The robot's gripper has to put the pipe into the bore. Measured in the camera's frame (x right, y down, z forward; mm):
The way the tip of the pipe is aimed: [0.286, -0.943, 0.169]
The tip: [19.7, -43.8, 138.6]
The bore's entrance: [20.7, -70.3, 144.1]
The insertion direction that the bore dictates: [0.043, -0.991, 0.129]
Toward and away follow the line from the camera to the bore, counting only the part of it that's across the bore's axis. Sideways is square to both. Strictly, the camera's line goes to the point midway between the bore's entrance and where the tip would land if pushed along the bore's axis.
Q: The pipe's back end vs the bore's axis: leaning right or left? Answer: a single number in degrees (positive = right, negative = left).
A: -14
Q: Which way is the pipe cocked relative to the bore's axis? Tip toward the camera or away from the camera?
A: away
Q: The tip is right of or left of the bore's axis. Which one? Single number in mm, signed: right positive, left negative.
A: 0
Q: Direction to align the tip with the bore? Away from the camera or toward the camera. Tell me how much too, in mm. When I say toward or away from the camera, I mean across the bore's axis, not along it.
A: away, 2 mm
